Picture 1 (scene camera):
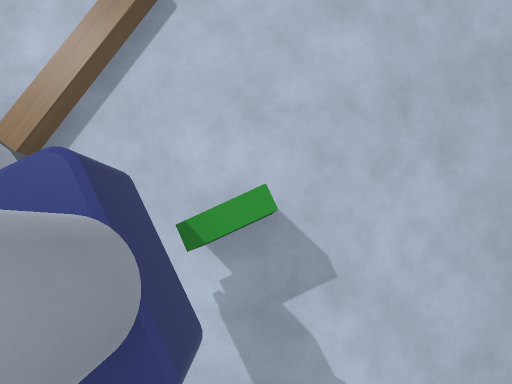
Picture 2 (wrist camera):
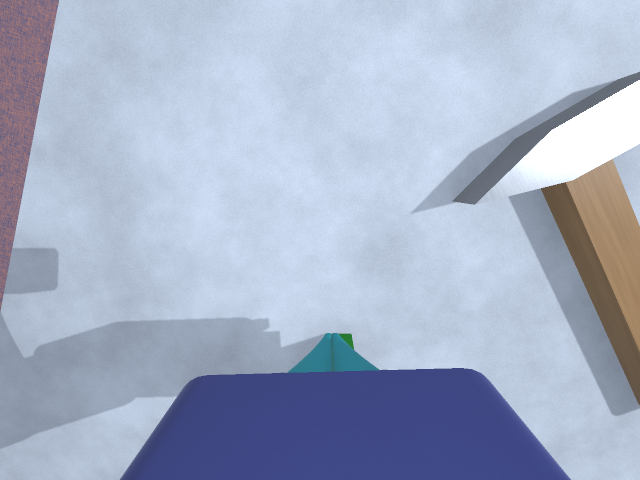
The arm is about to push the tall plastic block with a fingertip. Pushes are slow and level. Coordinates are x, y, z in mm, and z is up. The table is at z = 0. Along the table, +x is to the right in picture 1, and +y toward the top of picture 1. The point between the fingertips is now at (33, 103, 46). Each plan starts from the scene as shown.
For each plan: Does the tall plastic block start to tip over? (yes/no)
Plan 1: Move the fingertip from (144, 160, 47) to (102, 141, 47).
no
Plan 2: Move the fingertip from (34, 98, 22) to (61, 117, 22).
no
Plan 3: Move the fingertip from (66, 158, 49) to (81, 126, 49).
yes
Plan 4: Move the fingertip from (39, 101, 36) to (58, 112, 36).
no
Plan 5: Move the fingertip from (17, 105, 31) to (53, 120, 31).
no
